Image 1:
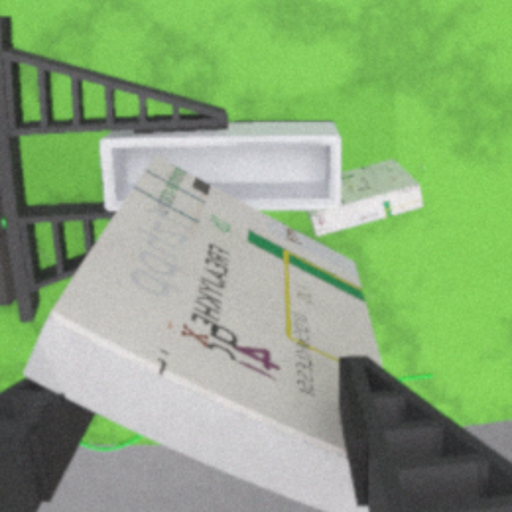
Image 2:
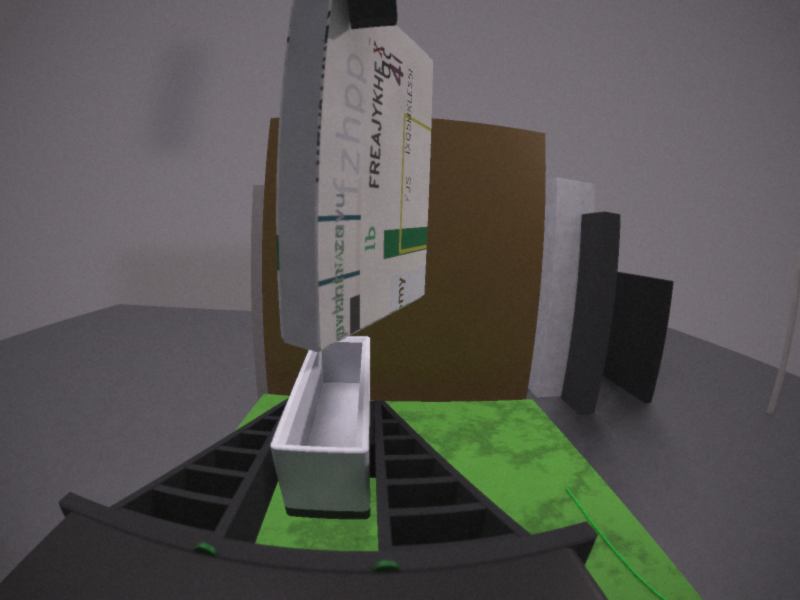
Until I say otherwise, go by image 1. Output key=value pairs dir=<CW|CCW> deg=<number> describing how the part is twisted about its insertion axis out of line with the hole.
dir=CW deg=31
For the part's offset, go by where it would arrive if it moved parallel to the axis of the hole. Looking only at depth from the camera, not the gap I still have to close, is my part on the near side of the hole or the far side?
It's on the far side.
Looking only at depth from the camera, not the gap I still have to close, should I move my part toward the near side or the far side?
Toward the near side.
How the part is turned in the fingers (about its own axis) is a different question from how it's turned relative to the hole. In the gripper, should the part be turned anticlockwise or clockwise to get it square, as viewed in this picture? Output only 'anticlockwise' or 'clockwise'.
anticlockwise
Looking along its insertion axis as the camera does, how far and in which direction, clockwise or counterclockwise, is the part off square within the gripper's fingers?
It's 31° clockwise off square in the fingers.
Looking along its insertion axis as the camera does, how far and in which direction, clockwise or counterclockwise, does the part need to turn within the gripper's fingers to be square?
It needs to turn 31° counterclockwise in the fingers.
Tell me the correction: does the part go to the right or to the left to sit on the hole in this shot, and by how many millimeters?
To the left, 12.7 millimeters
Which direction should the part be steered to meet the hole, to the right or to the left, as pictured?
It should be steered to the left.
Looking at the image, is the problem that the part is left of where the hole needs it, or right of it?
It's right of it.
